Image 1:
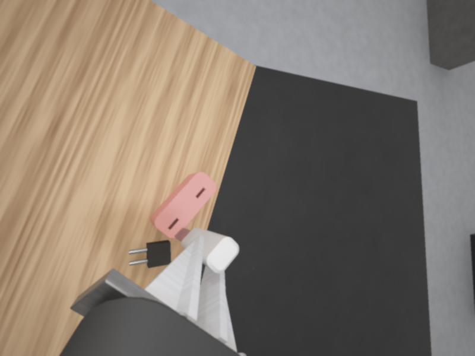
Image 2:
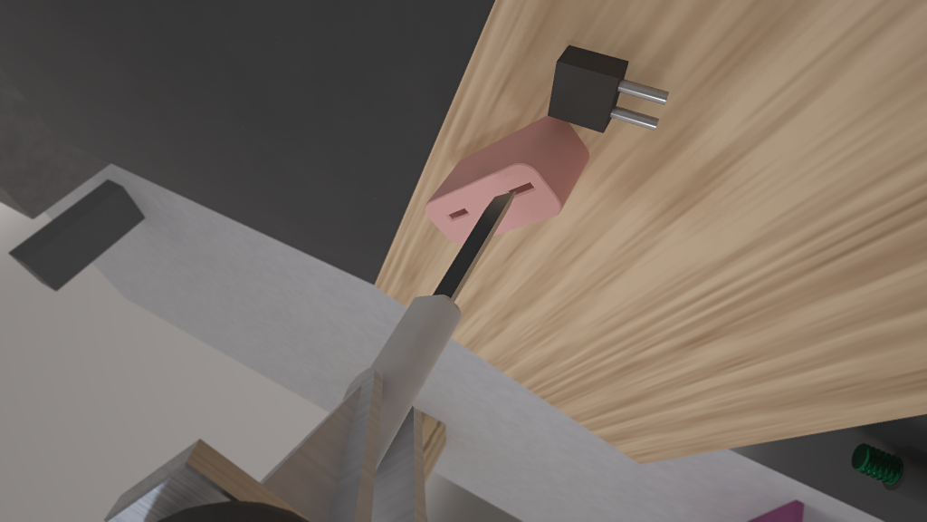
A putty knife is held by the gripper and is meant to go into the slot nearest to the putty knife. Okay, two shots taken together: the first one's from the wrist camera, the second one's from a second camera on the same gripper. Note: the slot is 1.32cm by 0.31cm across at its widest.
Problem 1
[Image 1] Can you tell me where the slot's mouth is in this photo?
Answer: x=173, y=224
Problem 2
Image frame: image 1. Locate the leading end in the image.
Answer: x=178, y=232
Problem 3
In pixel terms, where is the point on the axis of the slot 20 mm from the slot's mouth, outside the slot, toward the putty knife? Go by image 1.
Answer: x=177, y=226
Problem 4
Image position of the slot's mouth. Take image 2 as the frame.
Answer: x=520, y=190
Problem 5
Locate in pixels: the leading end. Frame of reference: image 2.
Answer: x=505, y=194
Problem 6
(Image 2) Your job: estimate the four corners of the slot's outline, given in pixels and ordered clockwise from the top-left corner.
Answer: x=507, y=192, x=529, y=183, x=533, y=188, x=511, y=197
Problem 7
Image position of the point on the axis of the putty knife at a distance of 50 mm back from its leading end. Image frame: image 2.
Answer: x=448, y=289
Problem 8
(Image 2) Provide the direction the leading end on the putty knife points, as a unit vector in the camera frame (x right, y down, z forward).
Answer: [0.45, -0.74, 0.51]
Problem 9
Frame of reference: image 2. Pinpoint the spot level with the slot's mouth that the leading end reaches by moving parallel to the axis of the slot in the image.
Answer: x=517, y=176
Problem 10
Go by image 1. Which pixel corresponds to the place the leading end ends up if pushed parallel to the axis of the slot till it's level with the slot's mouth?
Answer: x=176, y=230
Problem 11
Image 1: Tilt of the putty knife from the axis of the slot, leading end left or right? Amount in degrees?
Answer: Right, 1°
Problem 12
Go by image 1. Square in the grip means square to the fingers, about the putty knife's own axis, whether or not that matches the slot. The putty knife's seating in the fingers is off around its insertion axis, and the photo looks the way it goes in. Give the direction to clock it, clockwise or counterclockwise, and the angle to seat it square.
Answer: counterclockwise, 4°
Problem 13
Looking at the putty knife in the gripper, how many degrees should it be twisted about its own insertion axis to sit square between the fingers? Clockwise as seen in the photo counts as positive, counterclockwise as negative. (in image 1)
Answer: -4°
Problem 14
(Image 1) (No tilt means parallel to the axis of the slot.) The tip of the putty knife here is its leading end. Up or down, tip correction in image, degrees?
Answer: Up 3°
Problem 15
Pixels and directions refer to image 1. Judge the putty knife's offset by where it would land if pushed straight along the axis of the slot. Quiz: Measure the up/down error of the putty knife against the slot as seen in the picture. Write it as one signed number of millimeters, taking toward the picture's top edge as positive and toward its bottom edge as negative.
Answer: -7.0 mm
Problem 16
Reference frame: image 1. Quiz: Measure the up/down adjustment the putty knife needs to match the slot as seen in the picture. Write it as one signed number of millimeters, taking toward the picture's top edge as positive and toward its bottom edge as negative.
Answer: +7.0 mm
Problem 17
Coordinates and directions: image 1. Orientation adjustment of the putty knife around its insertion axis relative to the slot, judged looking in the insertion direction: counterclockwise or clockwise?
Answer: counterclockwise
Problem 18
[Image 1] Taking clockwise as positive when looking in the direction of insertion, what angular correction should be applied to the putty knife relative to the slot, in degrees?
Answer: -4°
